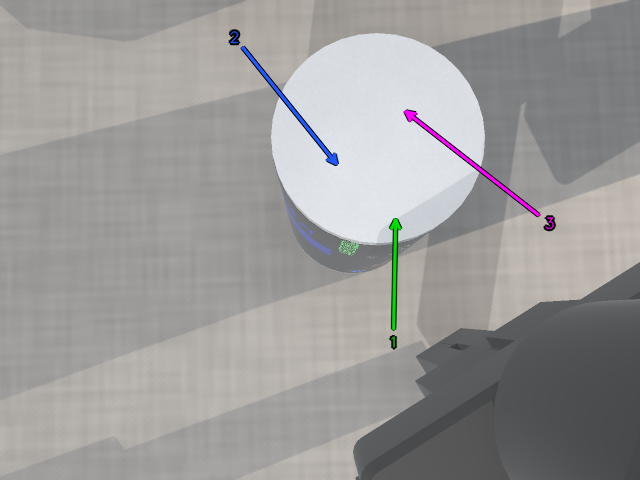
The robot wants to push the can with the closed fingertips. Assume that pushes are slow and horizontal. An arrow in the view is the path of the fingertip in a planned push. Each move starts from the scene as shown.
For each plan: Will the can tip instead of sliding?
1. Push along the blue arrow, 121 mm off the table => Yes
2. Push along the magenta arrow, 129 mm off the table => Yes
